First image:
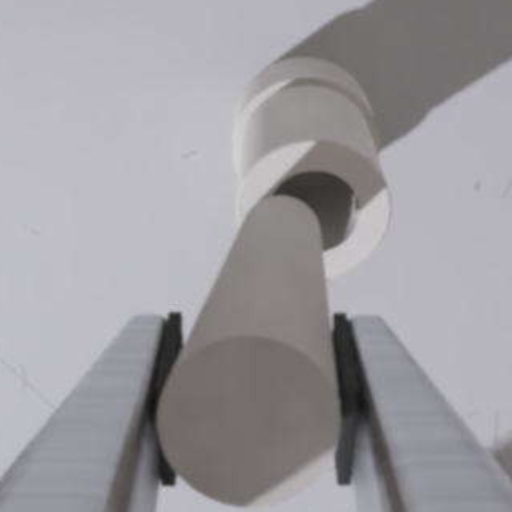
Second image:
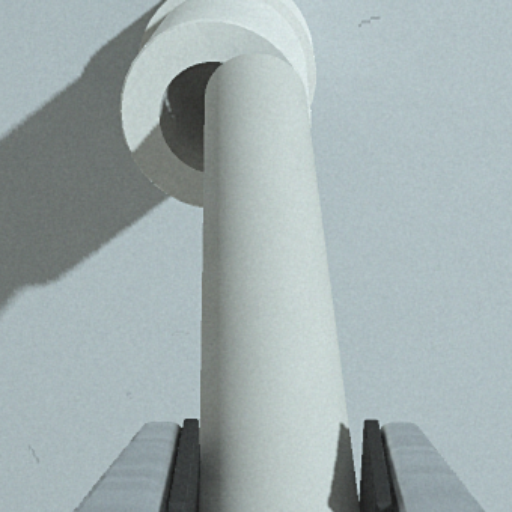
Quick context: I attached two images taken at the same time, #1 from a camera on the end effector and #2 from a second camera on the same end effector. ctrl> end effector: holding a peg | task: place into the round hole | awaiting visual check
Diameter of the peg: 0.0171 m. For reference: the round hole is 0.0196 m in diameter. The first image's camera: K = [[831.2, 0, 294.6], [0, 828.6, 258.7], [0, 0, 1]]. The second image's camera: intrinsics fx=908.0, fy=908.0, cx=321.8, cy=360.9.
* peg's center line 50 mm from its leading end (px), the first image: [270, 292]
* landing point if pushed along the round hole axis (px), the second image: [256, 96]
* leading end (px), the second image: [255, 100]
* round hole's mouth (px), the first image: [313, 212]

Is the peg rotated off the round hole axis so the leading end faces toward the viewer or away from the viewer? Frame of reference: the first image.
away
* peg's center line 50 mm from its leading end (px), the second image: [267, 300]

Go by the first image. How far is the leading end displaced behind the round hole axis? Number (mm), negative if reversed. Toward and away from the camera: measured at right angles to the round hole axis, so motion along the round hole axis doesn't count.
3.4

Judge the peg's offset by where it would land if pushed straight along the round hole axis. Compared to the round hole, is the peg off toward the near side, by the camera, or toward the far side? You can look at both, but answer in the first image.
Toward the far side, 3.4 mm.
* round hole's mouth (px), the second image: [215, 119]
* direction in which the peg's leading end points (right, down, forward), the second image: [-0.08, -0.72, 0.68]
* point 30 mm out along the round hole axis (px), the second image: [201, 172]
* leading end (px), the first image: [280, 235]
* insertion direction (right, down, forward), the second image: [-0.04, -0.49, 0.87]
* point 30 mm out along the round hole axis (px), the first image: [323, 285]
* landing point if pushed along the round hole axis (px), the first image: [280, 229]

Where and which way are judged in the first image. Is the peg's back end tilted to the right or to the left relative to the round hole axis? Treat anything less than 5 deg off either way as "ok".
ok
